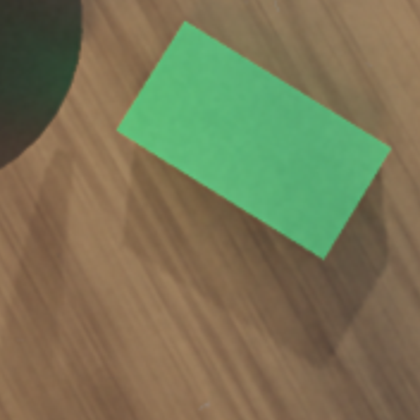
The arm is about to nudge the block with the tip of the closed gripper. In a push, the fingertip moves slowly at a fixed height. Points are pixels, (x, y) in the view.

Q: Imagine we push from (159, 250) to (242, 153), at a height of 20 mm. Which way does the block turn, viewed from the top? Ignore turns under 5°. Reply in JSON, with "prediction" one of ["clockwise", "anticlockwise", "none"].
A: {"prediction": "none"}
